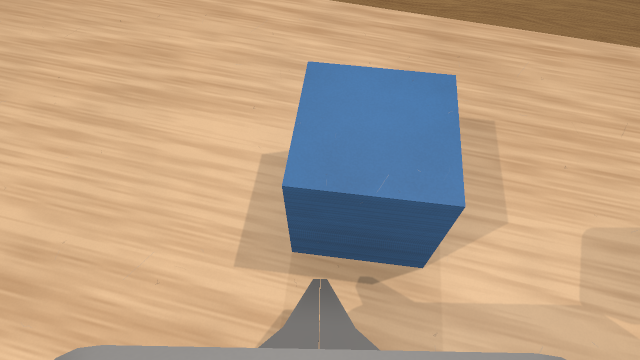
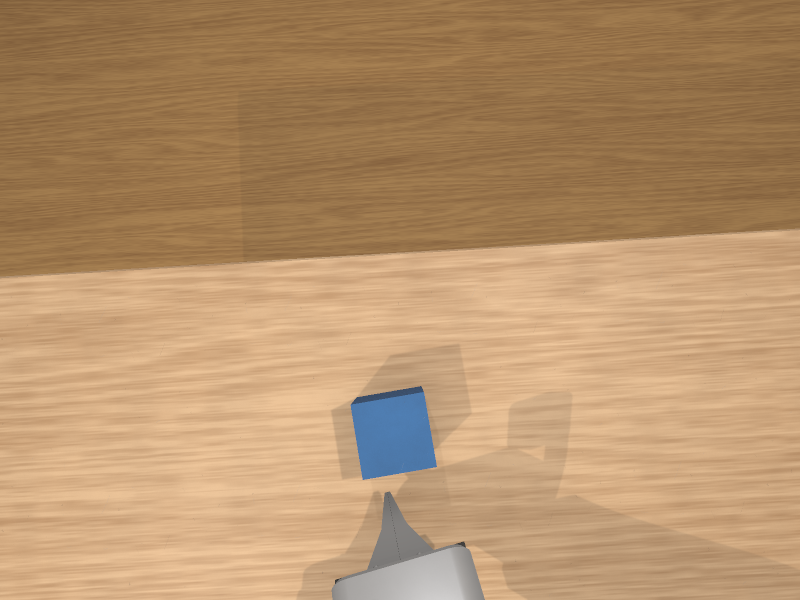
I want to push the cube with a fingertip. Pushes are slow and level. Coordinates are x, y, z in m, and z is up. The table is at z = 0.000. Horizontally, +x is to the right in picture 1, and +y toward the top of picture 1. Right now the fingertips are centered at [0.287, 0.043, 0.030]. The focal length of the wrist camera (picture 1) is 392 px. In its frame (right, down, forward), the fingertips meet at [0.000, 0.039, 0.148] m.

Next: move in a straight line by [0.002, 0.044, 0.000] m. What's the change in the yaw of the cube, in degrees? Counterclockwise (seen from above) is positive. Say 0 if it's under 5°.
-19

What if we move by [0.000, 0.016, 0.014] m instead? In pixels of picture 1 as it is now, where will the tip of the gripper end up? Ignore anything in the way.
[320, 230]

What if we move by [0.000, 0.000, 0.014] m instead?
[320, 271]

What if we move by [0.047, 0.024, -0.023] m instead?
[421, 247]

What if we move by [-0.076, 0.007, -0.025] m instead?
[147, 283]

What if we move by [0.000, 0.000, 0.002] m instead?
[320, 282]

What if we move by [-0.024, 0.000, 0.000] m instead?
[256, 283]
